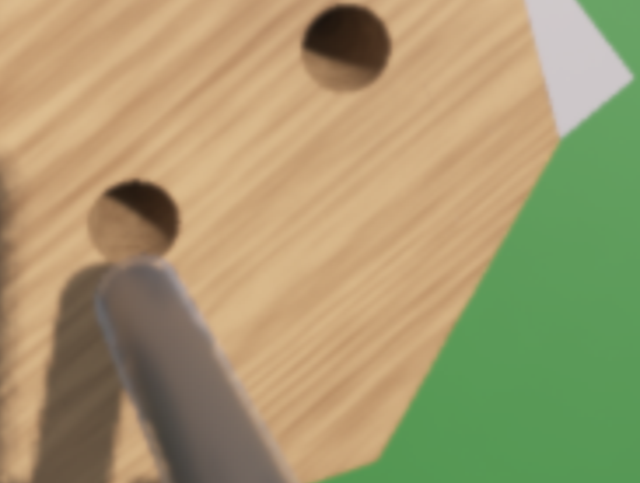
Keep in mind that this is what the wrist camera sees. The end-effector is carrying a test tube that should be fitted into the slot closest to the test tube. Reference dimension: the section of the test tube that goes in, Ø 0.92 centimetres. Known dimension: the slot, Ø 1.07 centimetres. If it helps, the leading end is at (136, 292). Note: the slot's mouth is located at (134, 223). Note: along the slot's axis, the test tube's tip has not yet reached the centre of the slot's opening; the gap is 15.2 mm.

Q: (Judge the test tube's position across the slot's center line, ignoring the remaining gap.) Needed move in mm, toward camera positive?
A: 2 mm
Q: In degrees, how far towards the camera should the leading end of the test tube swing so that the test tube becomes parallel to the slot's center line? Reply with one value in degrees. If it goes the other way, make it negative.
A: -1
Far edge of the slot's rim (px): (134, 267)
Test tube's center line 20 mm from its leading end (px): (181, 385)
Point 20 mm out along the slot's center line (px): (135, 295)
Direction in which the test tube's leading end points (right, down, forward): [-0.34, -0.19, 0.92]
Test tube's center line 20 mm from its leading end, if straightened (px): (137, 387)
